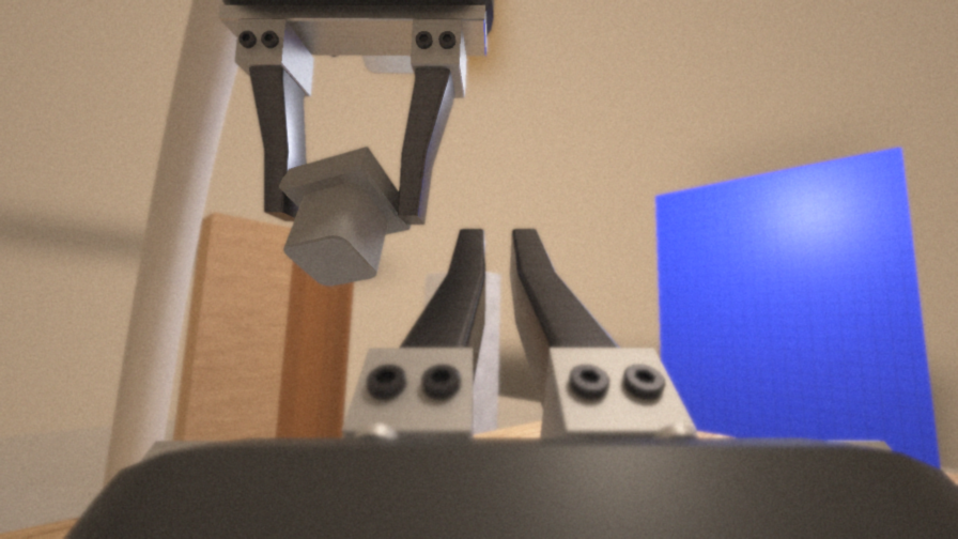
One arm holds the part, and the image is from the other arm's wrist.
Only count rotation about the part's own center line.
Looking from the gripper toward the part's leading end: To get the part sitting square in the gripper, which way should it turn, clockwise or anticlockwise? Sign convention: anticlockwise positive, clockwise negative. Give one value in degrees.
+19
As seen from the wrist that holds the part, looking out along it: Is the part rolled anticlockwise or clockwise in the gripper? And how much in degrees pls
clockwise, 19°
